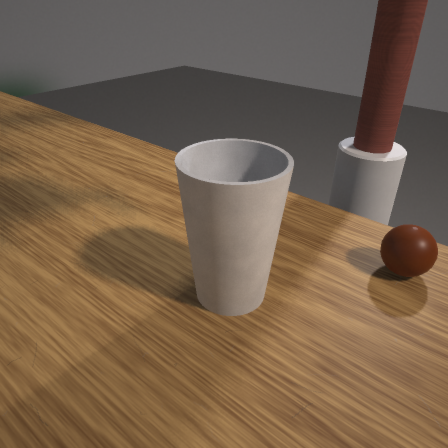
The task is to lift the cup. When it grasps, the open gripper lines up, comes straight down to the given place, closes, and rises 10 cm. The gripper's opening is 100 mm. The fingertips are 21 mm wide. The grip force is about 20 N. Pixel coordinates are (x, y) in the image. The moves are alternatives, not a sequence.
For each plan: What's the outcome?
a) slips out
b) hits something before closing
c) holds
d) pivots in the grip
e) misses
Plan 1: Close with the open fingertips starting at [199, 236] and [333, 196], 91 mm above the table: a
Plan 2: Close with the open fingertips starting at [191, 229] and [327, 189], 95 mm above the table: a
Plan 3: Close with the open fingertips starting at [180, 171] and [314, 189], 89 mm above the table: c
